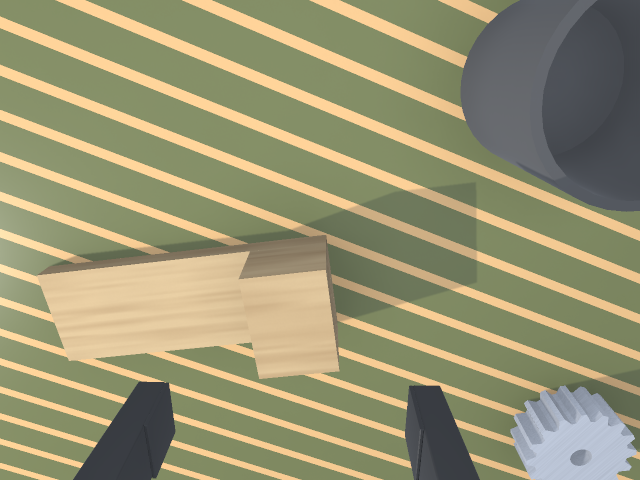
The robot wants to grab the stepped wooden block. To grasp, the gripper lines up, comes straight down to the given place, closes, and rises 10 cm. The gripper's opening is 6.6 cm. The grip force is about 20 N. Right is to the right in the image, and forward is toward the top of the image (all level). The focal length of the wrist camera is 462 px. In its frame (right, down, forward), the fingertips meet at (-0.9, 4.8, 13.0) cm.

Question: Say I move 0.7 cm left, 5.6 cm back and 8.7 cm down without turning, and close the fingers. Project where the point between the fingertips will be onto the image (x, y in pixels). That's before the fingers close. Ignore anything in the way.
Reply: (291, 377)

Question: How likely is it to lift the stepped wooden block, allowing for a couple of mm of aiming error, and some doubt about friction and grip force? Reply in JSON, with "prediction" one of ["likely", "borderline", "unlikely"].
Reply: {"prediction": "unlikely"}
